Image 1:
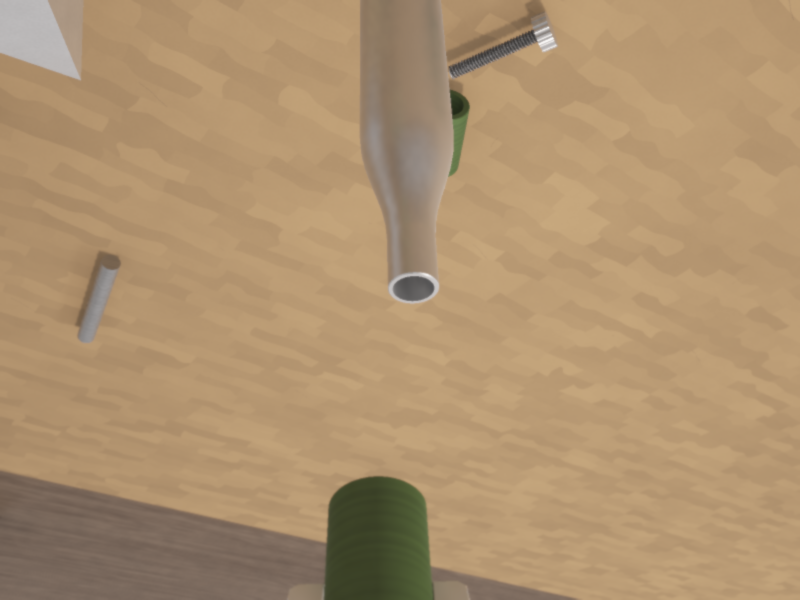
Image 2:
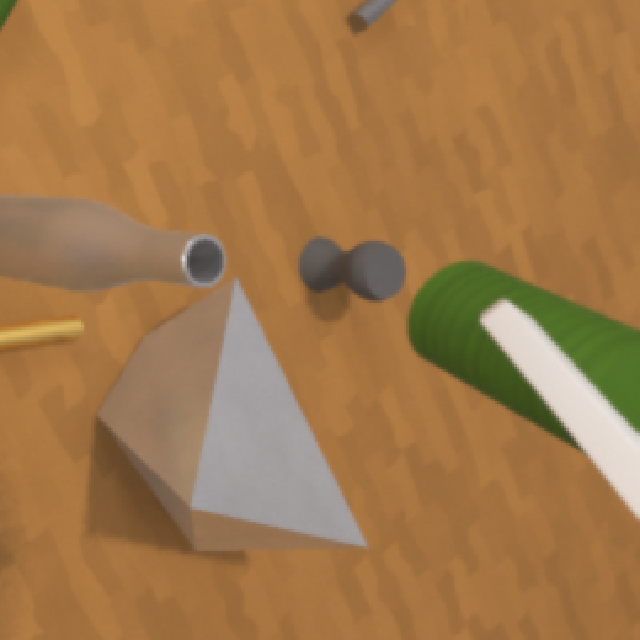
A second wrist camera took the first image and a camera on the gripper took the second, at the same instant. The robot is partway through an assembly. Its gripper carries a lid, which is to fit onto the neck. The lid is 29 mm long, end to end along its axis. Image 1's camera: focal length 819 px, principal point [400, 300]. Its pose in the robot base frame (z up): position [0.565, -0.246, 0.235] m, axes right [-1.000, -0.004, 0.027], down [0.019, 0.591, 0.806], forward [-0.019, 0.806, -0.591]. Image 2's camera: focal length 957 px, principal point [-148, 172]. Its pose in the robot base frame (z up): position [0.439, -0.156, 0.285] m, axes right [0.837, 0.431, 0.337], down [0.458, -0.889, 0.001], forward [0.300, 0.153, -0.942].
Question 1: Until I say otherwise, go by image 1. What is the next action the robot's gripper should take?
Tilt the lid's tail end 17° further from the camera, pivoting on its leading end. Shift the lid 8 mm to the right. Then push it straight on.
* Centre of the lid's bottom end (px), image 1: [377, 507]
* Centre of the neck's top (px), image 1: [413, 288]
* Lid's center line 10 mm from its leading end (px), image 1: [378, 558]
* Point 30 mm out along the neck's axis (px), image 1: [419, 420]
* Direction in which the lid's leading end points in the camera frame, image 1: [-0.03, -0.60, 0.80]
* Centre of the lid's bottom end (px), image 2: [454, 312]
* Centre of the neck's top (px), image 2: [205, 261]
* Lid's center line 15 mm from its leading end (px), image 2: [542, 356]
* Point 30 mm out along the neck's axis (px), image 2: [330, 277]
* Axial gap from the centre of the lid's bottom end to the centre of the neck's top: 47 mm
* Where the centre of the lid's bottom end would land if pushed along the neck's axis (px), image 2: [233, 279]
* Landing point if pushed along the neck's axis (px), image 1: [375, 289]
